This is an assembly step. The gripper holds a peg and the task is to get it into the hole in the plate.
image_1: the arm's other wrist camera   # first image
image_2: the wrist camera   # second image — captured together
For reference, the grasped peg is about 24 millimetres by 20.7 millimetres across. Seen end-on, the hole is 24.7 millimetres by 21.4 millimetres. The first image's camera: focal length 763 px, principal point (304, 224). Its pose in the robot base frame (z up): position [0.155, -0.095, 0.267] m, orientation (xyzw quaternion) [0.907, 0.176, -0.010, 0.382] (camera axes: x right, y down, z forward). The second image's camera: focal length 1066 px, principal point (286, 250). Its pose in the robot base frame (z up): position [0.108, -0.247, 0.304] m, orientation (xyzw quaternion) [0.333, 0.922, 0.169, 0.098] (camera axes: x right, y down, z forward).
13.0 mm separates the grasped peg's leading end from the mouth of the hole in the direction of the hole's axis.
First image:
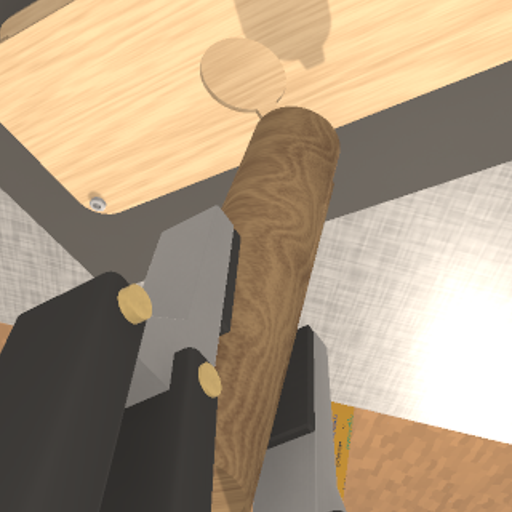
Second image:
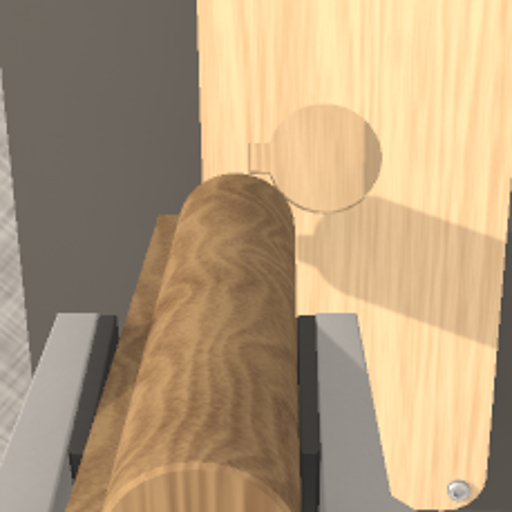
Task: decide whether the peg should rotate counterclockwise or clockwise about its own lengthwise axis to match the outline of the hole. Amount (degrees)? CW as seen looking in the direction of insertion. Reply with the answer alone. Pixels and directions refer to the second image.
0°

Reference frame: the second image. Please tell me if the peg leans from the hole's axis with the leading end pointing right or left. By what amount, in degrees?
4° left

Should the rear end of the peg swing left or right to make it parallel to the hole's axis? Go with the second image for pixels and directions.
left

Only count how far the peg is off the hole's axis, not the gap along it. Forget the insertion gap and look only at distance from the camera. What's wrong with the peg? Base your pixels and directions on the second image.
Too far from the camera.

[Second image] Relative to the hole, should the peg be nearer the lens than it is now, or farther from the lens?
Nearer
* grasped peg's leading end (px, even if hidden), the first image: (297, 143)
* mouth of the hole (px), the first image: (242, 76)
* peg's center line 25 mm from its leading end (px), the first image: (274, 210)
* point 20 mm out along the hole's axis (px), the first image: (224, 126)
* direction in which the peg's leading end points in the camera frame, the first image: [0.18, -0.64, 0.74]
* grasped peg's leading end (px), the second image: (236, 227)
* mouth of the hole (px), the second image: (324, 160)
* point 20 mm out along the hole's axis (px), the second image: (320, 195)
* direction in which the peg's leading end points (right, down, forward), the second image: [0.00, -0.38, 0.92]
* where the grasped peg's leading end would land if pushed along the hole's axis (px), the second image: (244, 202)
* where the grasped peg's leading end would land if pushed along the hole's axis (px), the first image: (305, 110)
